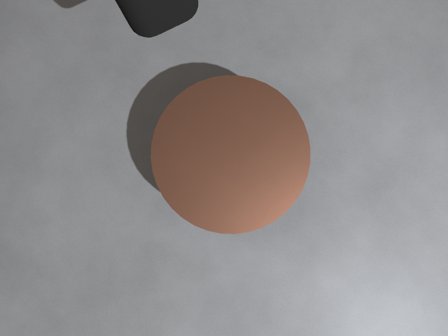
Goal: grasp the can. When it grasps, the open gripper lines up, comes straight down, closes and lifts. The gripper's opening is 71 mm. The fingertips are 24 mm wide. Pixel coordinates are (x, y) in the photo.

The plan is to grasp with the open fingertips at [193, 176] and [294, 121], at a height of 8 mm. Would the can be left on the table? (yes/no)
yes
